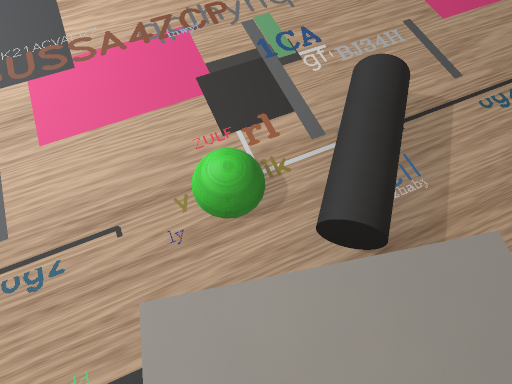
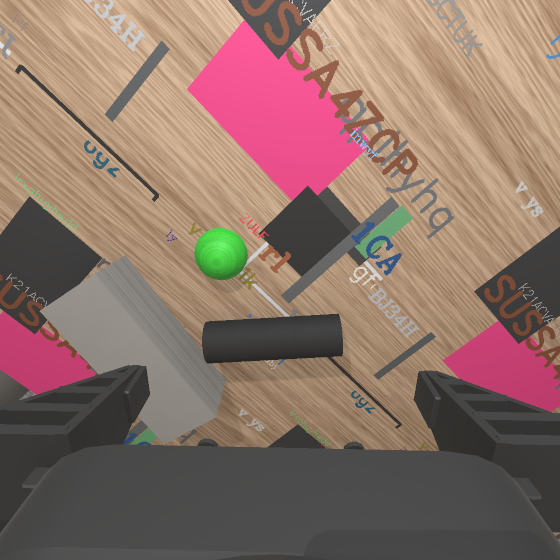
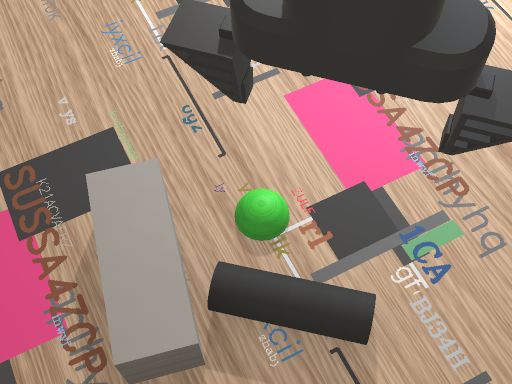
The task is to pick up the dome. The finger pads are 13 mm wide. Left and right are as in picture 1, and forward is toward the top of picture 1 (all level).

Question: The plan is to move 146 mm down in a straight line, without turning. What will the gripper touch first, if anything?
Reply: The dome
